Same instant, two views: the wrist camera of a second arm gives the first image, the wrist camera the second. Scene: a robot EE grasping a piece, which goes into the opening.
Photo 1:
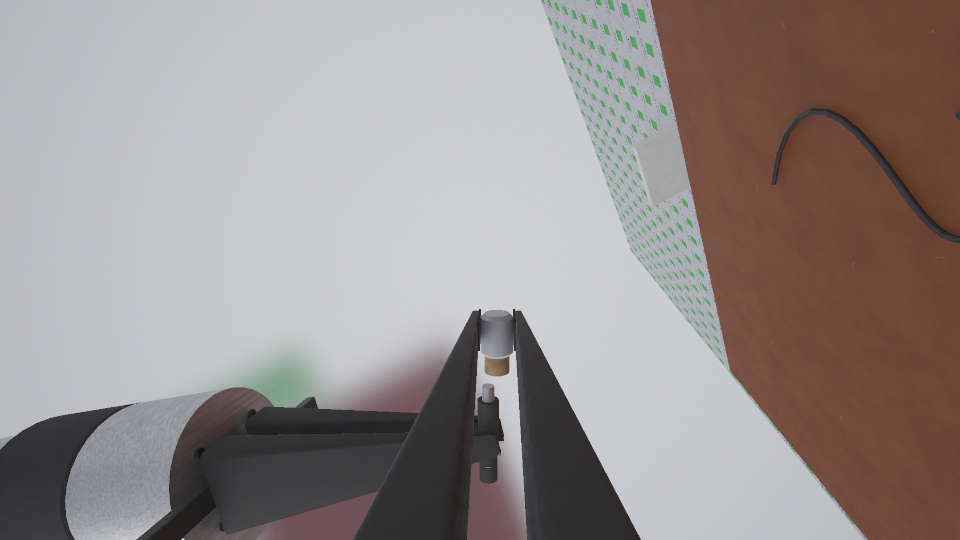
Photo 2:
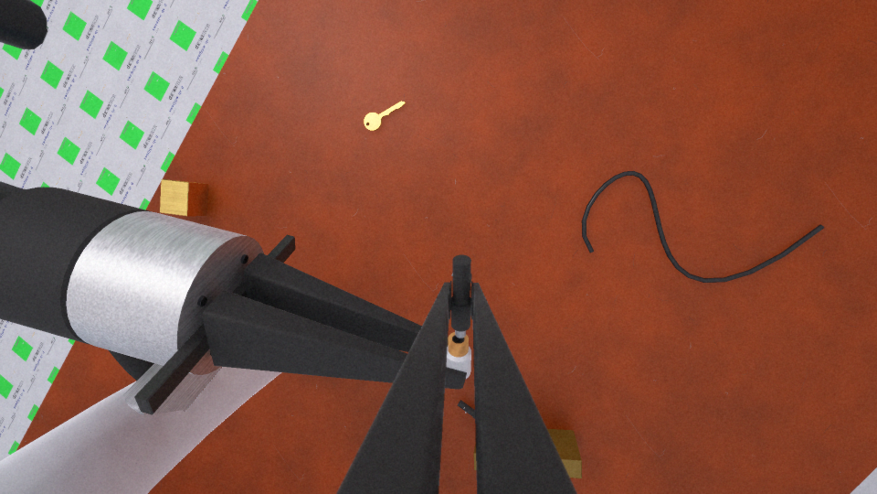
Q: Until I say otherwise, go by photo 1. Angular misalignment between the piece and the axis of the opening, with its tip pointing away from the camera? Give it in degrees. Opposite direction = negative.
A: 0
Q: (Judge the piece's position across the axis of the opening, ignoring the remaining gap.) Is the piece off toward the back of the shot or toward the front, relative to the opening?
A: Toward the back
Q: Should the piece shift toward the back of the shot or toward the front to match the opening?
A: Toward the front
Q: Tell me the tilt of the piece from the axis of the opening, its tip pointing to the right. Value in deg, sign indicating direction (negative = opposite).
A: 0
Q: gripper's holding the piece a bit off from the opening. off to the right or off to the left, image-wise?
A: to the left
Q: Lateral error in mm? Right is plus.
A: -3.5 mm
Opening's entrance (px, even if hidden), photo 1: (496, 371)
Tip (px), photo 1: (488, 385)
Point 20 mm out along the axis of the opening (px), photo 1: (496, 417)
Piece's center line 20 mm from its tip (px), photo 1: (488, 431)
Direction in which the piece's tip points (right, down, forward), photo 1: [-0.01, -0.98, -0.19]
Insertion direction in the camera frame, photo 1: [-0.01, -0.98, -0.19]
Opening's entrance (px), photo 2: (458, 338)
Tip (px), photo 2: (460, 334)
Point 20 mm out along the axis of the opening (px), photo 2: (458, 307)
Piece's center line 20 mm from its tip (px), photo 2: (461, 300)
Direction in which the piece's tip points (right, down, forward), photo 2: [0.02, 0.83, 0.56]
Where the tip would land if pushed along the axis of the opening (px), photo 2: (460, 345)
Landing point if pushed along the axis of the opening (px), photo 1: (488, 369)
